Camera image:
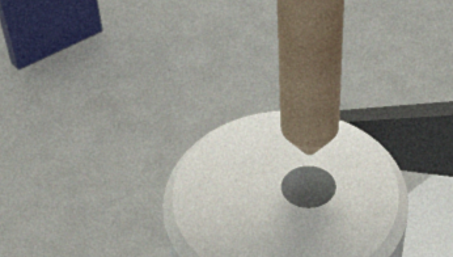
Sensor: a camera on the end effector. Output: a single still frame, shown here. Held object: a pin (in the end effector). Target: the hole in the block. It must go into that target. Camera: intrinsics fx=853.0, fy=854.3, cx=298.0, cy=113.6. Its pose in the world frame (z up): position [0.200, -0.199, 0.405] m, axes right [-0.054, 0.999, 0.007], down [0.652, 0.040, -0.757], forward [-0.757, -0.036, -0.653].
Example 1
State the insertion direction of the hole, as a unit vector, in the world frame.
[-0.07, 0.01, -1.00]
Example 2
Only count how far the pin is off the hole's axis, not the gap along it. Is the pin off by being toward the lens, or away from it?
Toward the lens, 2.4 mm.
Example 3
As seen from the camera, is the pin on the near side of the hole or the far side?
near
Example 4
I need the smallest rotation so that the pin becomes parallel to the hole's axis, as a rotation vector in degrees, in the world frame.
[0, 0, 0]
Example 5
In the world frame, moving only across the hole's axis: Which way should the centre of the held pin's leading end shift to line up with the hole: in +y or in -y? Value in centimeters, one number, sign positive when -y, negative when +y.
0.02
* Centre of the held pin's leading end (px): (309, 150)
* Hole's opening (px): (308, 186)
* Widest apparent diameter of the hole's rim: 55 px
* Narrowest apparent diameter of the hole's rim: 42 px
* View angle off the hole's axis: 40.3°
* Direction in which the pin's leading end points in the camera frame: [0.00, 0.71, 0.71]
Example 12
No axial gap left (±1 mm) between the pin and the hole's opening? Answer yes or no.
No
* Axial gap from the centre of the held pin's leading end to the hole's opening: 1.25 cm
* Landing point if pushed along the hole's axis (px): (309, 196)
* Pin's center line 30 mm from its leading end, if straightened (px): (310, 12)
